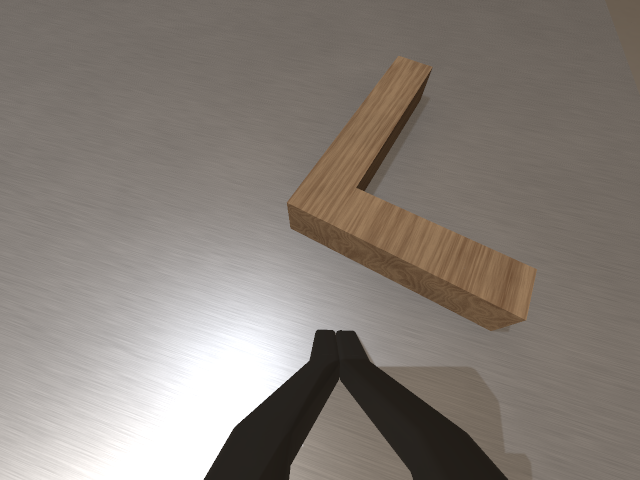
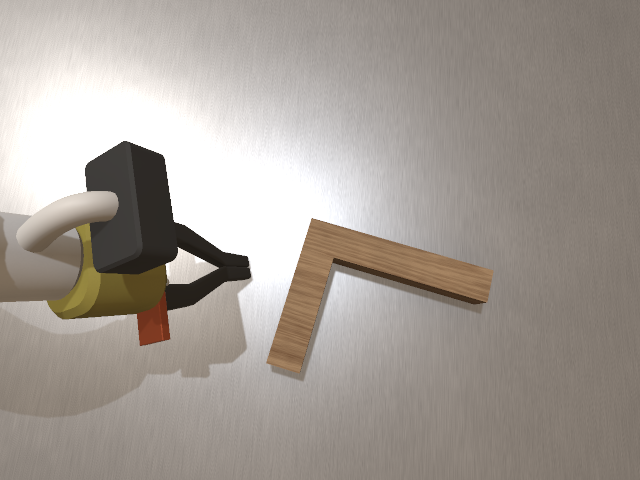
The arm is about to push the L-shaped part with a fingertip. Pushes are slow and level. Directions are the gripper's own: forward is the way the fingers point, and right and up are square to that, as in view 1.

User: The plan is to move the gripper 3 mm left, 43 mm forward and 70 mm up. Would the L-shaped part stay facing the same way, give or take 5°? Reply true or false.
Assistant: false
